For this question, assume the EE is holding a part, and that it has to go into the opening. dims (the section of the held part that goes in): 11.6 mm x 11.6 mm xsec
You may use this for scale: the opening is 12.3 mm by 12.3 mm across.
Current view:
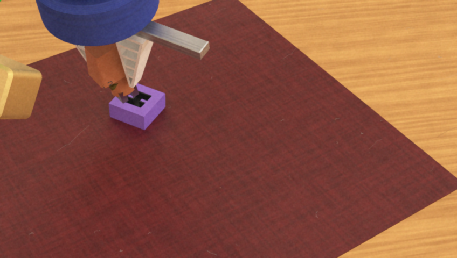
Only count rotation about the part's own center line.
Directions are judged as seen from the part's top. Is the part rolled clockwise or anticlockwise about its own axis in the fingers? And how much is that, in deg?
clockwise, 24°
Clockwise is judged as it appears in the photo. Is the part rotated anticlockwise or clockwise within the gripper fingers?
clockwise
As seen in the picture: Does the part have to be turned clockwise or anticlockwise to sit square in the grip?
anticlockwise
